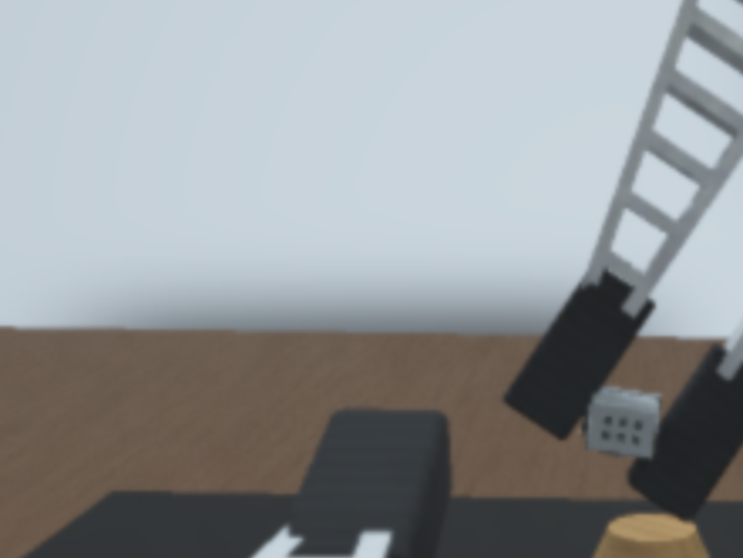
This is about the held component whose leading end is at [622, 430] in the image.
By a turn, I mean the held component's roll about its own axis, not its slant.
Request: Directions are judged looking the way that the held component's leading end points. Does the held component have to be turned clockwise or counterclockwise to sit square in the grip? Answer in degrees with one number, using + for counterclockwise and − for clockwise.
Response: 24
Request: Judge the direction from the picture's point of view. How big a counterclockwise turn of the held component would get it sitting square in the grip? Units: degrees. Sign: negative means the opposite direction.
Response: -24
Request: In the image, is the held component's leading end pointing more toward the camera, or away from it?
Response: toward
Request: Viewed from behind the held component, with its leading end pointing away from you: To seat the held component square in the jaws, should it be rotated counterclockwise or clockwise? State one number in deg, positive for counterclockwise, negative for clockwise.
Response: 24
